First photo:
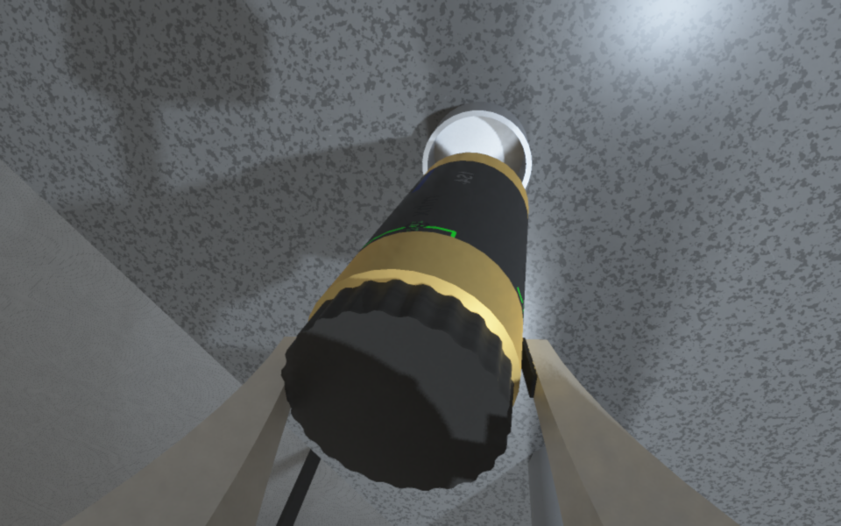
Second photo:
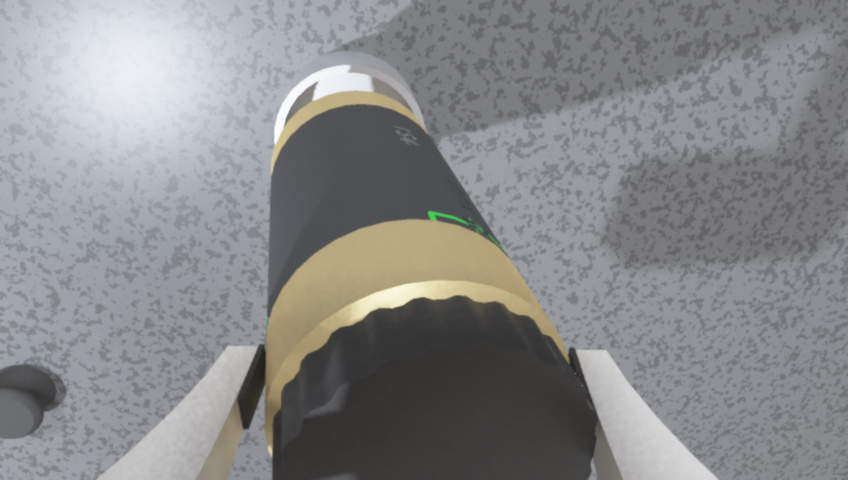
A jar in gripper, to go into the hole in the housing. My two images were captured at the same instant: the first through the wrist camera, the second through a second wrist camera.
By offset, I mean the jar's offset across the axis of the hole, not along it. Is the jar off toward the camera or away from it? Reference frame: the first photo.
away
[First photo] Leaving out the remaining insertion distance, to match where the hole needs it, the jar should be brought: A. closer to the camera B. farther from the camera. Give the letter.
A
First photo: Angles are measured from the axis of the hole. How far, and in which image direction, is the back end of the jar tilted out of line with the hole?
4° to the left
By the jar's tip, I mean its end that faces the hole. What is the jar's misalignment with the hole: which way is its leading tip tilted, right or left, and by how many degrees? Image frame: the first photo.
Right, 4 degrees
